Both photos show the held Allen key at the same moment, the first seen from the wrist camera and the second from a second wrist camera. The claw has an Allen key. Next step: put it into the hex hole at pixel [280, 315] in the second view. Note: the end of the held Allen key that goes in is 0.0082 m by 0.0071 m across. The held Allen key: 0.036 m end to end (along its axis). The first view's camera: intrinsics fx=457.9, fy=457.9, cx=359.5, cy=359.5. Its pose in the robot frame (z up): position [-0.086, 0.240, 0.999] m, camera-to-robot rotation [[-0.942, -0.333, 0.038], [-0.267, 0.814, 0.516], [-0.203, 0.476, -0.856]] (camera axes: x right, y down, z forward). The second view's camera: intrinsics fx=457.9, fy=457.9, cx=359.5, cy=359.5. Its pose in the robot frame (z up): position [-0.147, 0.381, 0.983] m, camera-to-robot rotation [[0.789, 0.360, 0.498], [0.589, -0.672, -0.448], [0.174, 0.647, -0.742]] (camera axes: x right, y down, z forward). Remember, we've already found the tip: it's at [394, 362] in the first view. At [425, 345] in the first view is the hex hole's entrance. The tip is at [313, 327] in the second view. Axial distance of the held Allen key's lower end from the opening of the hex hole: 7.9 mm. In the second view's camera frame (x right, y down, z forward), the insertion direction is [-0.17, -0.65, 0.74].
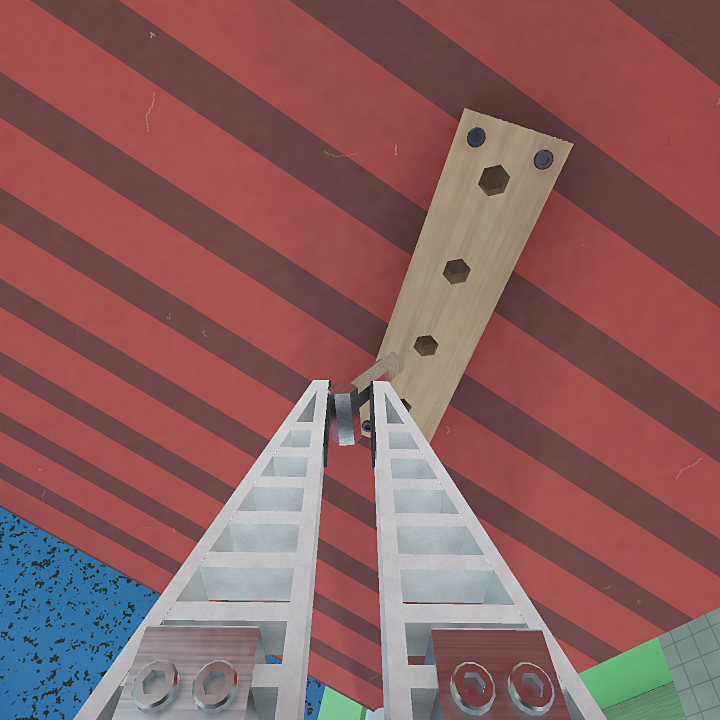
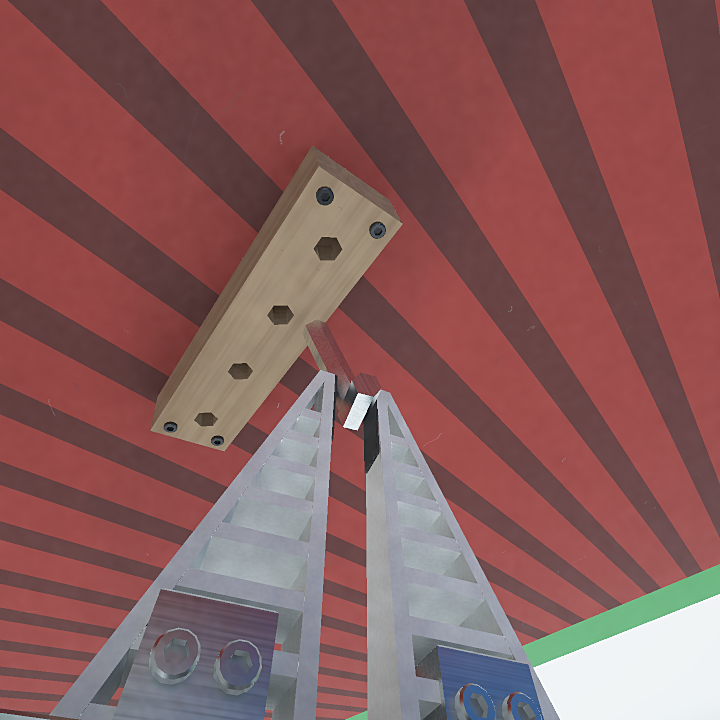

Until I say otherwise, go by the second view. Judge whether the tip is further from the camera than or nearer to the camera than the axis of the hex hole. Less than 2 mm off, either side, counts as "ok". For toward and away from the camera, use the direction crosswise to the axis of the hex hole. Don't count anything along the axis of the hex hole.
ok
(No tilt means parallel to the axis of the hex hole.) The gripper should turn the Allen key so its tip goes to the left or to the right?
So the tip goes to the right.
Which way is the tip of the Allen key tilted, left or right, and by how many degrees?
Left, 14 degrees
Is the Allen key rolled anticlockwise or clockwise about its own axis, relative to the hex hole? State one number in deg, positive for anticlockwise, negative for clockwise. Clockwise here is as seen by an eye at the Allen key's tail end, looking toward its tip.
23
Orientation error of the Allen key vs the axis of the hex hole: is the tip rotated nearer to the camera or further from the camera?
Nearer
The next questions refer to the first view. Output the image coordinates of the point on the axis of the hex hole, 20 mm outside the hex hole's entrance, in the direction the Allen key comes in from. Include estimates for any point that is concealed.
[420, 376]
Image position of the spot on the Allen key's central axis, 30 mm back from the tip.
[347, 399]
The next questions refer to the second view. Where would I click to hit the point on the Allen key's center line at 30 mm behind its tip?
[352, 403]
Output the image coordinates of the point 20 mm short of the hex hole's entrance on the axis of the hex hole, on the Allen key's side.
[283, 355]
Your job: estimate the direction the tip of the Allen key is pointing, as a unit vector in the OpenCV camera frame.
[-0.41, -0.74, 0.54]
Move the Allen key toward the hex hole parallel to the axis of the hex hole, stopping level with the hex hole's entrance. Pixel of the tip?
[311, 313]
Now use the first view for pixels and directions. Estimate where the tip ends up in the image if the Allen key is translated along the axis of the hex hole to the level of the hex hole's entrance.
[397, 351]
